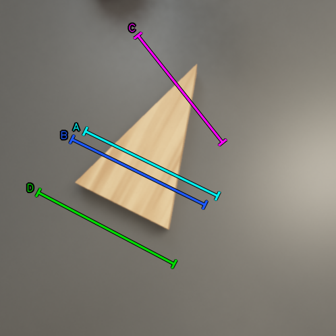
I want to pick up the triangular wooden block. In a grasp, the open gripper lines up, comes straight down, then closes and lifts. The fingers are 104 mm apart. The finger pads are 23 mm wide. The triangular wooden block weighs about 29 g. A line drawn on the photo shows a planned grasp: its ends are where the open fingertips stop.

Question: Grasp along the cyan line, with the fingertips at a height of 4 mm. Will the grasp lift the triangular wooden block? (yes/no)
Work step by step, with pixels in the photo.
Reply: Open fingertips: (85, 131) and (217, 195)
Way in: clear.
The fingers overlap it by 8 mm from their tips.
Width at the pads: 53 mm
Once gripped, the pads press on it about 15° from head-on.
Weight: about 29 g
Center of mass: (148, 158), 3 mm horizontally from the middle of where it's gripped
The pads can hold that.
Answer: yes
